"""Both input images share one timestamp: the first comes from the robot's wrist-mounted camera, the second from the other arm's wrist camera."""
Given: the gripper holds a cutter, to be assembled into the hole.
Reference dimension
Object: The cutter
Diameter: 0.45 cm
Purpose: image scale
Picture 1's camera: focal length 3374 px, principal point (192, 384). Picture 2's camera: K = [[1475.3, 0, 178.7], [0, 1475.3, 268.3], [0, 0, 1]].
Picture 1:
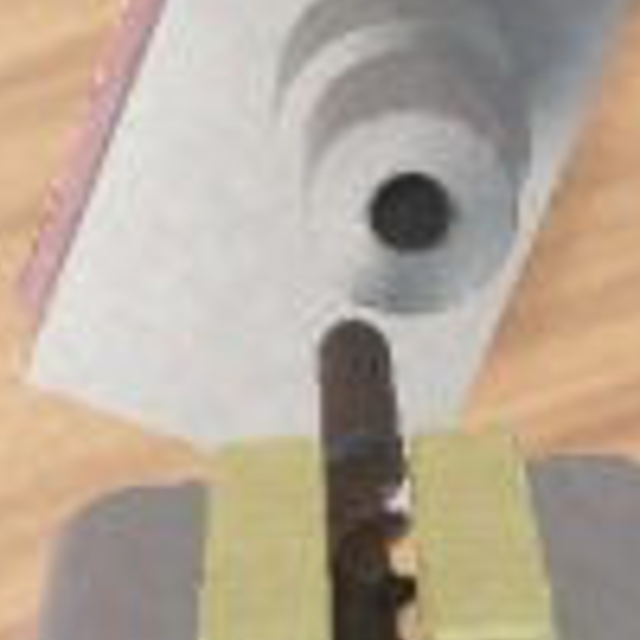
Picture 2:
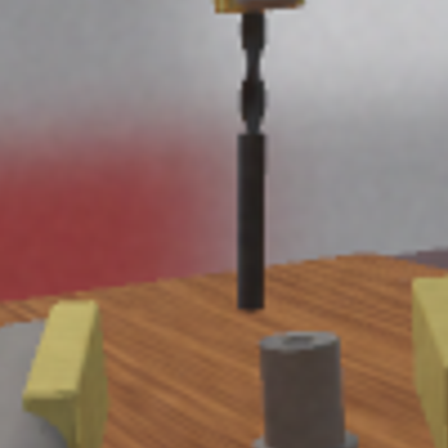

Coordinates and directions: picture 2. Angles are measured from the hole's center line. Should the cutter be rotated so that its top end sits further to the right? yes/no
no
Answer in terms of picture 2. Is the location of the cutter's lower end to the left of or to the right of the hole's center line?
Left
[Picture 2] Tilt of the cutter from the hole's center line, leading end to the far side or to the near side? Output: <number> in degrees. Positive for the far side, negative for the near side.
-0.5
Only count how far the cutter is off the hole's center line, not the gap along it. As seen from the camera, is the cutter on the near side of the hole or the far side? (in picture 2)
far
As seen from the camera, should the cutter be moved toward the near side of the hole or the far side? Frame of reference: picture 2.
near
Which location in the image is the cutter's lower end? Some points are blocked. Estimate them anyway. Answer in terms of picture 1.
(353, 352)
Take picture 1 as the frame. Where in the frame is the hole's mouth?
(411, 215)
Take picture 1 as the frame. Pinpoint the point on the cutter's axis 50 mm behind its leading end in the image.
(372, 575)
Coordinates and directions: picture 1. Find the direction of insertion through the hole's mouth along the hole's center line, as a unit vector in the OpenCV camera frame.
[0.03, -0.30, 0.95]
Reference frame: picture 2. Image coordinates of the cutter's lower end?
(249, 310)
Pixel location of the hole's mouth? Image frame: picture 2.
(299, 339)
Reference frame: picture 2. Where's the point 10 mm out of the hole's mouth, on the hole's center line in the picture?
(295, 280)
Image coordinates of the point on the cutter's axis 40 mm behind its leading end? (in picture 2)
(253, 70)
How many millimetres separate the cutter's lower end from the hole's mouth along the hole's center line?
4.8 mm
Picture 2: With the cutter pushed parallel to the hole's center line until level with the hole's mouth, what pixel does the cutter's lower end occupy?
(251, 338)
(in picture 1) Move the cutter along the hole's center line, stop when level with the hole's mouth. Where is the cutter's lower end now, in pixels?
(352, 330)
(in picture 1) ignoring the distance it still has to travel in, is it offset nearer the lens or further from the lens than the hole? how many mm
further from the lens, 7.1 mm
